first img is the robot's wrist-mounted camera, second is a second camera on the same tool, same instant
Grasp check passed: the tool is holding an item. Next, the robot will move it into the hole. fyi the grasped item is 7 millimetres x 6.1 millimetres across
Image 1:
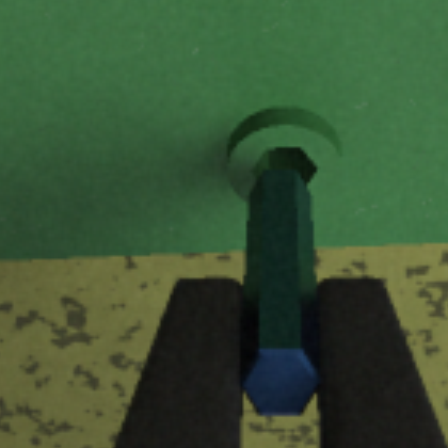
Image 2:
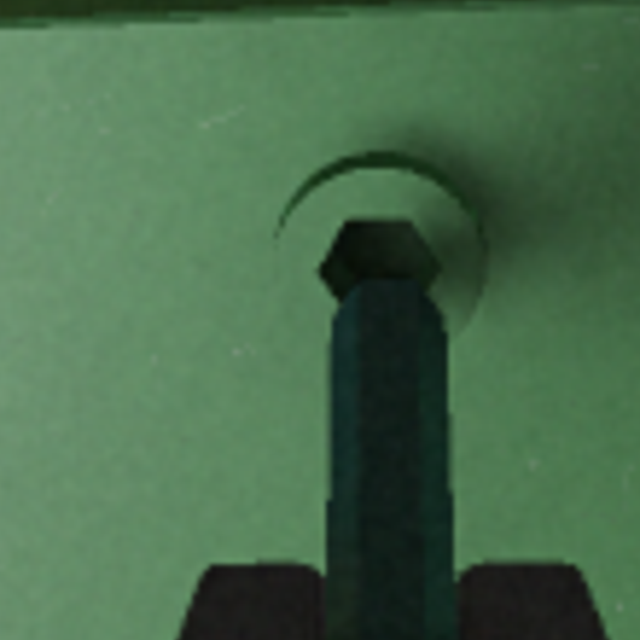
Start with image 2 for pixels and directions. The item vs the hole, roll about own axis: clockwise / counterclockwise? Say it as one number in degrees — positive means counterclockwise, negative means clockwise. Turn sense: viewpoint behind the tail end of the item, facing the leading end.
-2

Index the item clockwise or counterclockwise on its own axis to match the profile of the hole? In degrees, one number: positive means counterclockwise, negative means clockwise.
2

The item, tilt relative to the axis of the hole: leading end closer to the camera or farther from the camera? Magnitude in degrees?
closer, 21°

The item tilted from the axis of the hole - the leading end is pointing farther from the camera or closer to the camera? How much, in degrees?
closer, 21°

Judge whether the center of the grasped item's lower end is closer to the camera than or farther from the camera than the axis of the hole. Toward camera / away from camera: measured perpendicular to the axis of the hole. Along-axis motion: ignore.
farther

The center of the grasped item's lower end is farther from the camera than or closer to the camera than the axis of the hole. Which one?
farther
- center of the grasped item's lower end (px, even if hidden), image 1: (280, 193)
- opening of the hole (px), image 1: (284, 170)
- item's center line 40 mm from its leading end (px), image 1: (279, 358)
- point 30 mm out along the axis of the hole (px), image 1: (291, 368)
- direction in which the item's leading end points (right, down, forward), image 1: [0.01, -0.22, 0.98]
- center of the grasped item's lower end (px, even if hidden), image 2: (388, 314)
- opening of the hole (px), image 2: (379, 269)
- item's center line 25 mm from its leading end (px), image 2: (391, 622)
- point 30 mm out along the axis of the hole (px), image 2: (369, 460)
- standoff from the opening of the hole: 5 mm
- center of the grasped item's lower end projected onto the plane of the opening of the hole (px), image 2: (389, 286)
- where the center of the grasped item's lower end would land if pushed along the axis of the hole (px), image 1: (279, 163)

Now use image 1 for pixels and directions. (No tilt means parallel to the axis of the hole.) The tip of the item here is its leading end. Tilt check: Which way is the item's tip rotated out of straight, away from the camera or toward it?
The tip is rotated 21° away from the camera.
